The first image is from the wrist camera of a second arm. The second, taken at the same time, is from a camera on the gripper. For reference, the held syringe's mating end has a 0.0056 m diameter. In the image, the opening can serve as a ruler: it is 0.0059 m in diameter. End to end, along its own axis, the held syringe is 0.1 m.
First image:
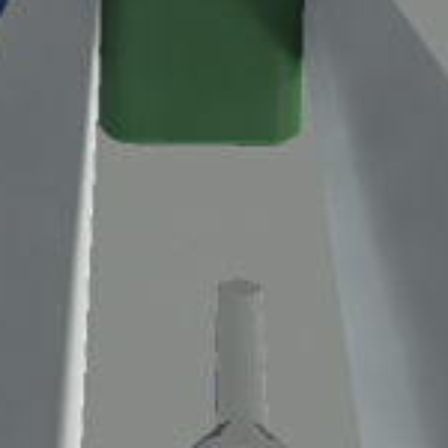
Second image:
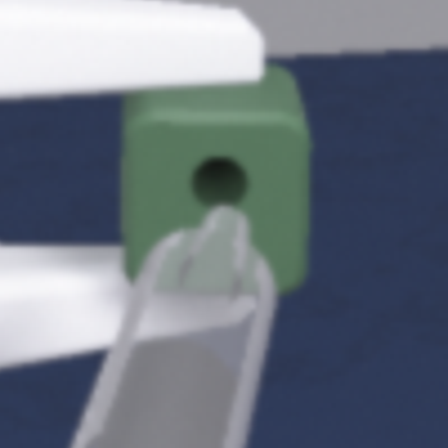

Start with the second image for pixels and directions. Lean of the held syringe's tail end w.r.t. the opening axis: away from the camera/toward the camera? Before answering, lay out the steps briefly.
Tip at (225, 229)
30 mm back along its center line: (191, 342)
If it were straight, that would be at (242, 352)
The difference has a component of 14.0 px toward the camera
At about 11.31 px/mm, that's 14.0 / 11.31 = 1.2 mm
Its tail end leans asin(1.2 / 30) = 2° that way, so its tip points away from the camera
So: toward
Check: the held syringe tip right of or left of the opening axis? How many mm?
0.0 mm
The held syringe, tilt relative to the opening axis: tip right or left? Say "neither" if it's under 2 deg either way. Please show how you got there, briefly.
Tip at (225, 229)
30 mm back along its center line: (191, 342)
If it were straight, that would be at (242, 352)
The difference has a component of 49.2 px left
At about 12.14 px/mm, that's 49.2 / 12.14 = 4.1 mm
Its tail end leans asin(4.1 / 30) = 8° that way, so its tip points right
So: right
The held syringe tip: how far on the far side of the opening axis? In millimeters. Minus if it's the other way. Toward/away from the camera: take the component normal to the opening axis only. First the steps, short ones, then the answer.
The second image: tip at (225, 229), opening at (219, 183)
The first image: tip at (239, 288), opening at (222, 106)
Let g be the gap along the axis, d the offset away from the second image's camera, and s the offset to the right in the second image
s ≈ 0.0 mm
In the second image it looks 4.4 mm out along the axis: 0.32 g + 0.95 d = 4.4
In the first image it looks 18.0 mm out along the axis: 0.92 g - 0.04 d - 0.4 s = 18.0
Solving: g = 19.5 mm, d = -1.9 mm
So: -1.9
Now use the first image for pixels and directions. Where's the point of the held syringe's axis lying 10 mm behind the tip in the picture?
(240, 385)
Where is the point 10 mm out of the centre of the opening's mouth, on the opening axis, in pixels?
(220, 199)
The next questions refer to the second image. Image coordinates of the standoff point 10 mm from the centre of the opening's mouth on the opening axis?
(223, 216)
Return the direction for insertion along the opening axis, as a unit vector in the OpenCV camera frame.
[0.09, -0.23, 0.97]
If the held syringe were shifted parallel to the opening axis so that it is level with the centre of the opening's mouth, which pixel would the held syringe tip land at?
(216, 164)
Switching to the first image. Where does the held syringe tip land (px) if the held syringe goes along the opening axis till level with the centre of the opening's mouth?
(242, 108)
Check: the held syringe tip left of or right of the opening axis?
right
